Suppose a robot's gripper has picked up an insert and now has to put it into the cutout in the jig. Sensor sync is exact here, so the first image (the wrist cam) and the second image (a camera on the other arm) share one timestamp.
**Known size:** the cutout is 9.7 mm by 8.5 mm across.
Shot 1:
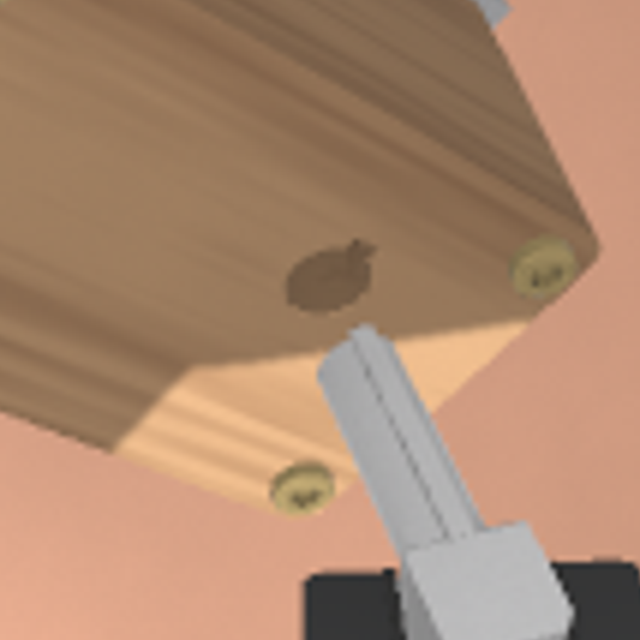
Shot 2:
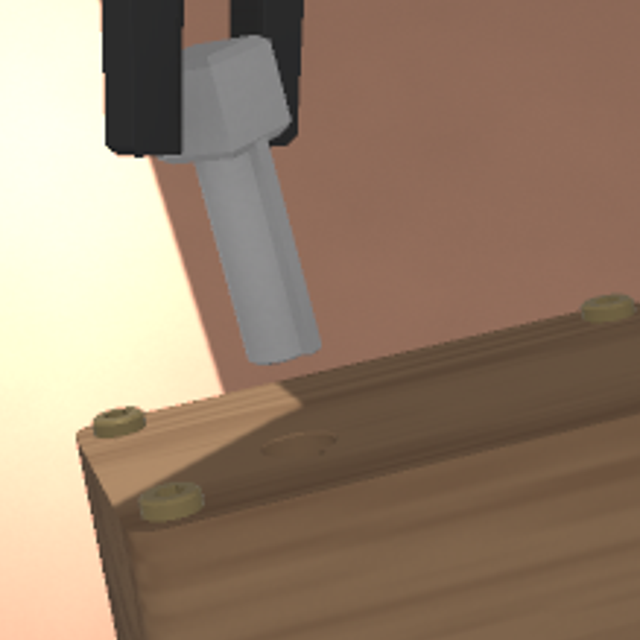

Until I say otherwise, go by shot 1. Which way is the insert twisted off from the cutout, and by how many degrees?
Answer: Counterclockwise, 39°
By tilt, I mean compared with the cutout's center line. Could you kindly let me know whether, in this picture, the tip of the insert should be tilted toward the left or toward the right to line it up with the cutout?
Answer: The tip should be tilted toward the right.
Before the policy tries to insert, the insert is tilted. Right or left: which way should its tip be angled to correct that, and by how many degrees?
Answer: Right, 6 degrees
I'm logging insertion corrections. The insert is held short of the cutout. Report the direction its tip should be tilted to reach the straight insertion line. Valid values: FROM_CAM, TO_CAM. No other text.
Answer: FROM_CAM
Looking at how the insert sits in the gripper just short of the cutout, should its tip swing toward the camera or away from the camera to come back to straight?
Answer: Its tip should swing 2° away from the camera.
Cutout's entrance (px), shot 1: (329, 283)
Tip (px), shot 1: (356, 363)
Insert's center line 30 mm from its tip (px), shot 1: (481, 624)
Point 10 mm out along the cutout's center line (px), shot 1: (354, 358)
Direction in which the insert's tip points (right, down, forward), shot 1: [-0.30, -0.67, 0.68]
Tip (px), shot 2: (281, 352)
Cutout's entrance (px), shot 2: (298, 443)
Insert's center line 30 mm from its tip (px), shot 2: (212, 96)
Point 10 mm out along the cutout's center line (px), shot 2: (282, 358)
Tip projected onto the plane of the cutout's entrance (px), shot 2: (299, 443)
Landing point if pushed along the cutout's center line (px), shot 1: (329, 283)
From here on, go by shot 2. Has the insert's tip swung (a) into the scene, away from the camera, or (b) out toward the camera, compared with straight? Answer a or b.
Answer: a
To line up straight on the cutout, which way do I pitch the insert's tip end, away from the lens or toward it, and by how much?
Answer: Toward the lens, 4°
